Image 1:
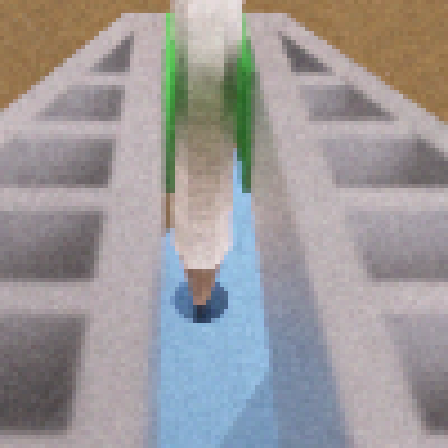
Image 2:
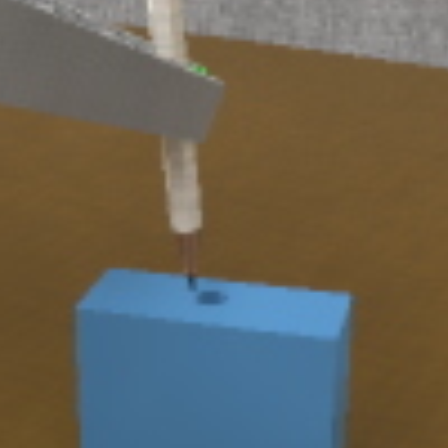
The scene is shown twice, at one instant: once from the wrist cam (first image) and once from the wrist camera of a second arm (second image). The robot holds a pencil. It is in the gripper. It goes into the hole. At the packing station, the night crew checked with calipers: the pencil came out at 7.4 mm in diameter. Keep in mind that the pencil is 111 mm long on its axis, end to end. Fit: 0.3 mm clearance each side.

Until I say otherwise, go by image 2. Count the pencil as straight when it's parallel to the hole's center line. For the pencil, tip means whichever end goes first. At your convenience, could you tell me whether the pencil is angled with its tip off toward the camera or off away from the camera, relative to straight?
Away
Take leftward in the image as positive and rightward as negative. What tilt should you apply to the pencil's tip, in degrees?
6°
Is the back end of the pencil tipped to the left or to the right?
left
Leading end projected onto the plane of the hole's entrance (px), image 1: [199, 324]
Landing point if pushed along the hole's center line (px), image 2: [192, 299]
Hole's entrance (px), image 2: [210, 298]
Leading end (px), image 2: [192, 289]
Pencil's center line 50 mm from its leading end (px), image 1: [205, 70]
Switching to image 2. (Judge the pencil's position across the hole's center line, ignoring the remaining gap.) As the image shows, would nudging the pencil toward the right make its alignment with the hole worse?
No
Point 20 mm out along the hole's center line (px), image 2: [211, 217]
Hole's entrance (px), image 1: [201, 299]
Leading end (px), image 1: [199, 313]
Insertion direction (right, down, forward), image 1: [0.00, 0.79, 0.61]
